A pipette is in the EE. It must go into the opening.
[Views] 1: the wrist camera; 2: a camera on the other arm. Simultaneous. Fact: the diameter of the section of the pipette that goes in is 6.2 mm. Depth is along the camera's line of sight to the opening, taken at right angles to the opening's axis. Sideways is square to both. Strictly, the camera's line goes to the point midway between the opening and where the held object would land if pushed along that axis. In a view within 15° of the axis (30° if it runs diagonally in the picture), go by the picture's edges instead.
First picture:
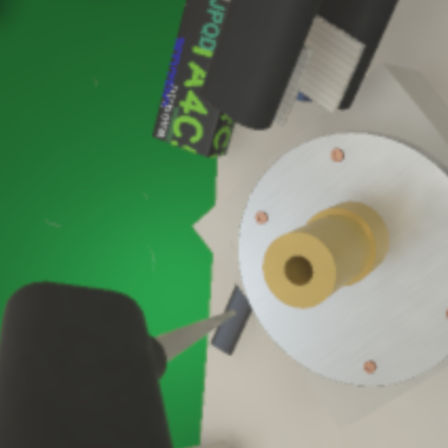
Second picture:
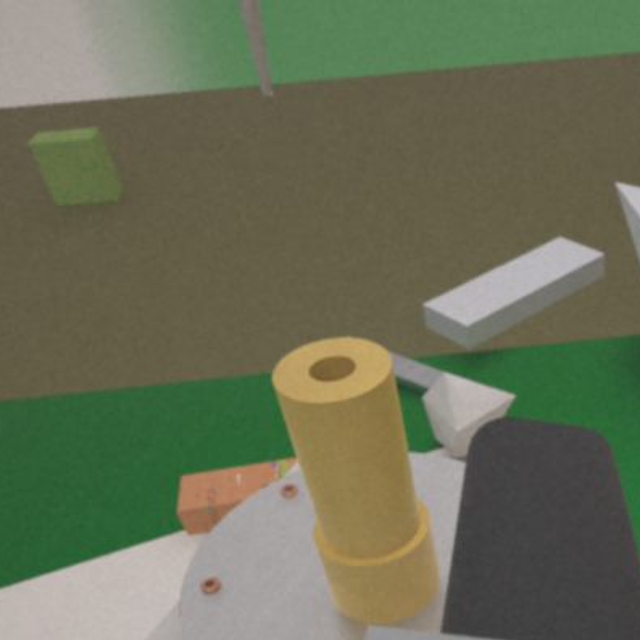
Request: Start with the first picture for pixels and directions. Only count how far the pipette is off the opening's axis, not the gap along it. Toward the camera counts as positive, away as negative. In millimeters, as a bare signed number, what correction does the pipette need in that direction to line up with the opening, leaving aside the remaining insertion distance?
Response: 1.5

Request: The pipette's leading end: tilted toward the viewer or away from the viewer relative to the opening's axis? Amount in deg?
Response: 1.3 degrees toward

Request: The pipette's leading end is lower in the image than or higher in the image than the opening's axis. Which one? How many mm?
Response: 0.6 mm lower

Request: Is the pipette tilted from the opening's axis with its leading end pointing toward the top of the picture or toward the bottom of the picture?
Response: down
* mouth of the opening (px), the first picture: (298, 270)
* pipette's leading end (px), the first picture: (233, 312)
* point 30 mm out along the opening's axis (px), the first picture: (258, 294)
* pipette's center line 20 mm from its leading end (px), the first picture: (192, 333)
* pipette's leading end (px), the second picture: (268, 94)
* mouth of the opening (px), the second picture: (332, 368)
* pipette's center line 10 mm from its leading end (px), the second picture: (250, 9)
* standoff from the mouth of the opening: 43.7 mm
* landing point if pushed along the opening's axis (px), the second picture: (334, 363)
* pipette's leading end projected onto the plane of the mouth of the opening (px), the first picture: (295, 274)

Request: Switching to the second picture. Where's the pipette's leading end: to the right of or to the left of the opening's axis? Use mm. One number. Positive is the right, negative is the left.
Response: 0.6

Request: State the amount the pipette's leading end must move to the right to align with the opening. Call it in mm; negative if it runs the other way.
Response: -0.6
